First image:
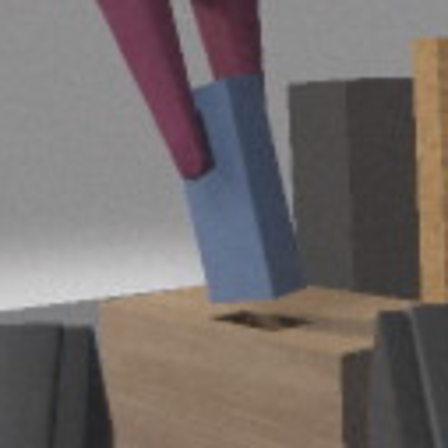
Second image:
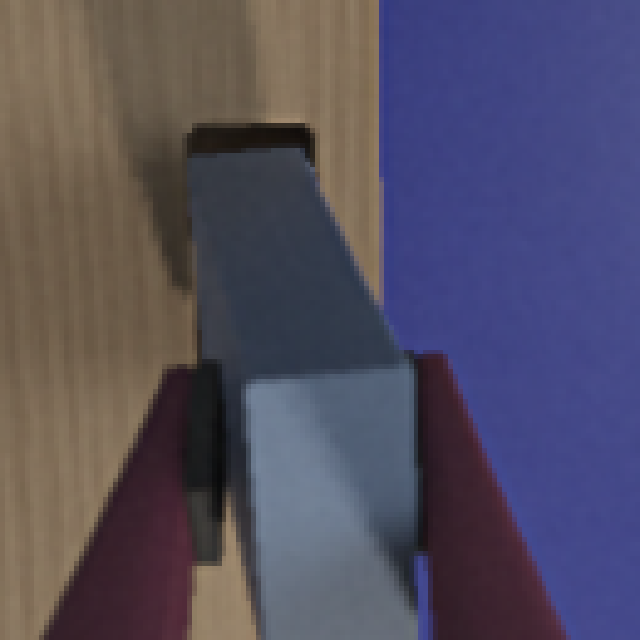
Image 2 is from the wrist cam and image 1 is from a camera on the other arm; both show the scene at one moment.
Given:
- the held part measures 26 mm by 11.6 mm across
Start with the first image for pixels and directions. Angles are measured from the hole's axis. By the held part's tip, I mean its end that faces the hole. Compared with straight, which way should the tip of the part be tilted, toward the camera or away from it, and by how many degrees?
Away from the camera, 3°
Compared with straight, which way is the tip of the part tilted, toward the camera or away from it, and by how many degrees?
Toward the camera, 3°
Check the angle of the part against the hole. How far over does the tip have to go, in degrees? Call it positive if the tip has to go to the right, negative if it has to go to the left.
-10°
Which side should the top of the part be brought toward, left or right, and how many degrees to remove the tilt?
Right, 10°
